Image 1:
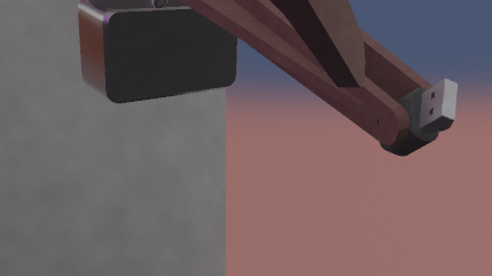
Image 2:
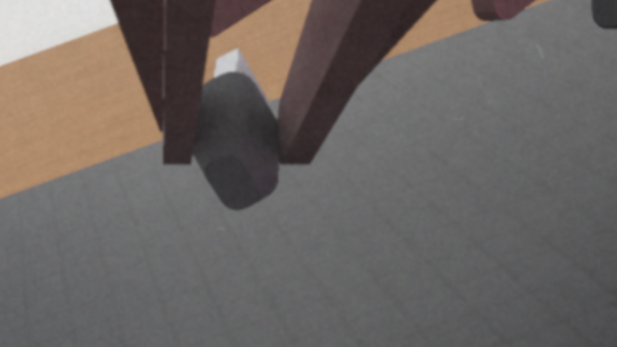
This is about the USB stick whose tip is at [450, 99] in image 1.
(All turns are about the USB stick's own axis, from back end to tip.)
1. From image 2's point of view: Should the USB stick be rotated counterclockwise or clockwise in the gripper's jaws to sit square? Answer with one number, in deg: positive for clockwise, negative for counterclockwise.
32

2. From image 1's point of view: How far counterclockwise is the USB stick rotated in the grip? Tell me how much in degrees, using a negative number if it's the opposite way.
-32

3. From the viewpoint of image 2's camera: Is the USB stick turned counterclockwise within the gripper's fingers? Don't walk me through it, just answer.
yes

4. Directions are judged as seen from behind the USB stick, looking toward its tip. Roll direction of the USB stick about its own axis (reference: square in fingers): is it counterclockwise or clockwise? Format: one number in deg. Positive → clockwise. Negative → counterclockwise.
-32
